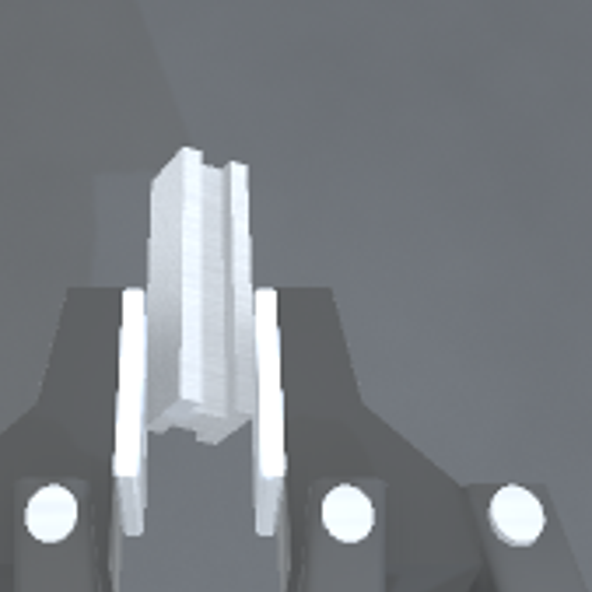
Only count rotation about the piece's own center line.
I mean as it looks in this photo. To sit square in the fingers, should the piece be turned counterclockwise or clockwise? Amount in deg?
counterclockwise, 28°
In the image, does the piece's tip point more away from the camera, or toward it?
away
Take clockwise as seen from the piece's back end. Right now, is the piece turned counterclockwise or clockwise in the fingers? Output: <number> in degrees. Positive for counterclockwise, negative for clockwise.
-28
